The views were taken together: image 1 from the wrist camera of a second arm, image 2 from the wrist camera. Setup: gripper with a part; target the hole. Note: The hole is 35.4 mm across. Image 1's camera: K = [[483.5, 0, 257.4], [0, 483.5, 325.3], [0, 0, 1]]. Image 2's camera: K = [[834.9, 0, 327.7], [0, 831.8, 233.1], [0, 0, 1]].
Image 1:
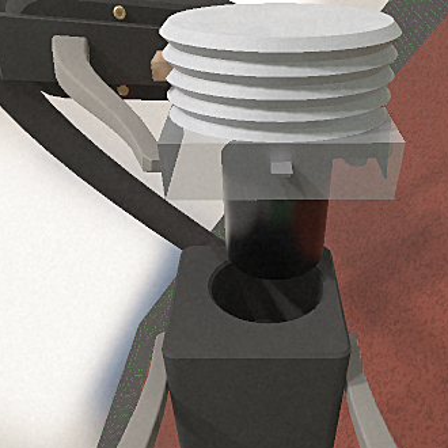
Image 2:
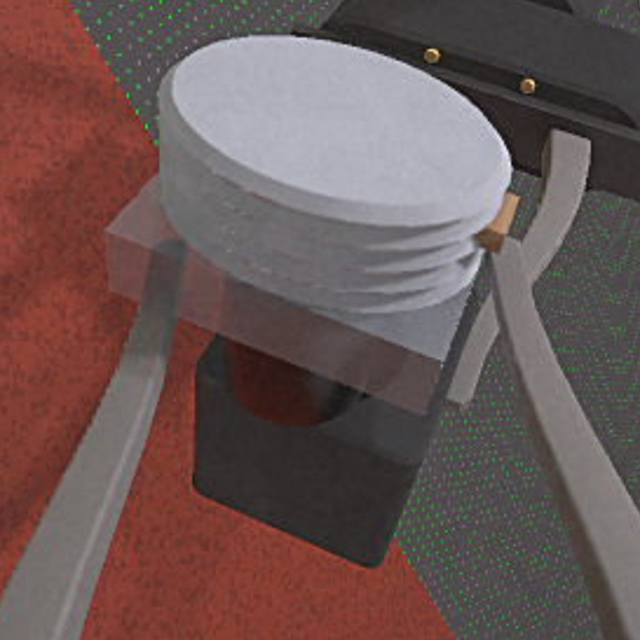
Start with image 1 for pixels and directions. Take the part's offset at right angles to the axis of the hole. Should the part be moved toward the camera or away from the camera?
toward the camera
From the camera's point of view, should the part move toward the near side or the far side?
Toward the near side.
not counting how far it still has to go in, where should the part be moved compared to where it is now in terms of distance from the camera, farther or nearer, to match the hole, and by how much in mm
nearer, 13 mm
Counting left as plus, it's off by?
-2 mm
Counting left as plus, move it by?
2 mm
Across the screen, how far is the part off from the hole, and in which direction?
2 mm to the right
